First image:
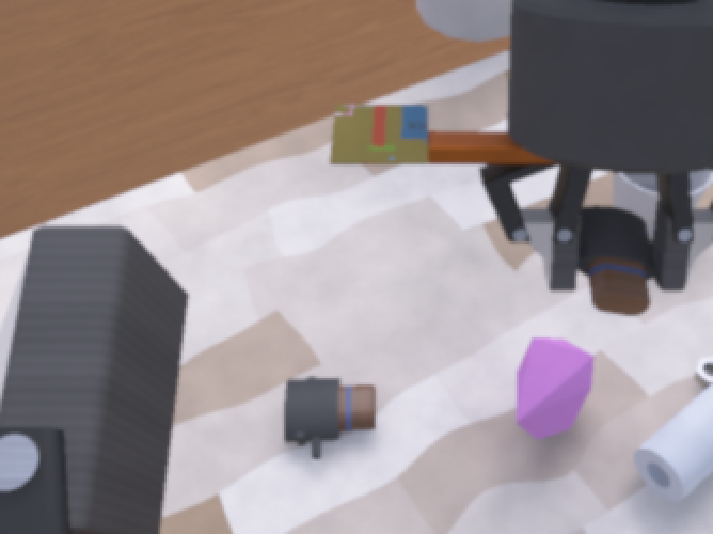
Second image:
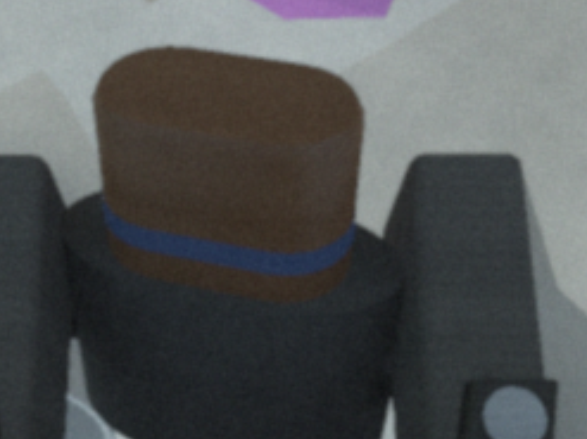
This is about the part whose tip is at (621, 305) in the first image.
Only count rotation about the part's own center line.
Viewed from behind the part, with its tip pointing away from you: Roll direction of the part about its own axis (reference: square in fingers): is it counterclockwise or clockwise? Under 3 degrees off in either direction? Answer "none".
Counterclockwise

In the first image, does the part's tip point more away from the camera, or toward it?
Toward

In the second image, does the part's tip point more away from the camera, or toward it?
Toward

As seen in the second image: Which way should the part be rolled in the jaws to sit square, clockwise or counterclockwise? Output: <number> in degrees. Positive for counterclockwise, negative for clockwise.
+16

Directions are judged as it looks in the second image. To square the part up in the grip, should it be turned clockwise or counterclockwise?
Counterclockwise
